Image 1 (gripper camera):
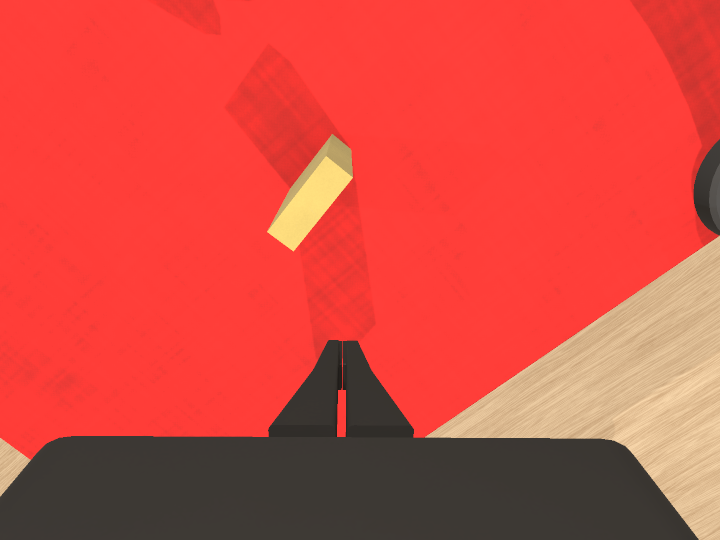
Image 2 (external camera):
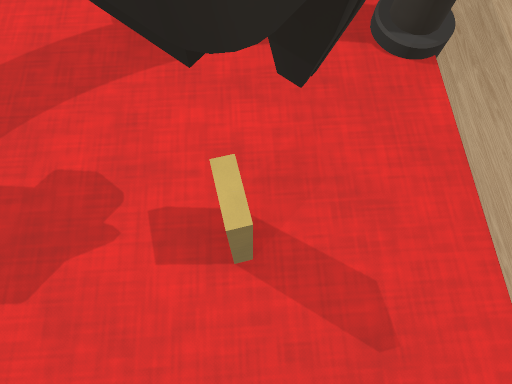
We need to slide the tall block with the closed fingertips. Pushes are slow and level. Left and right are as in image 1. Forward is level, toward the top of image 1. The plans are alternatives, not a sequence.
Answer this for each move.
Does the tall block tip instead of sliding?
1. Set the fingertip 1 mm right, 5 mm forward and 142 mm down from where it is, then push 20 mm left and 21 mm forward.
Yes
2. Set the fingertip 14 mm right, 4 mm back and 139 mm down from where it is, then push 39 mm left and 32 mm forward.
Yes
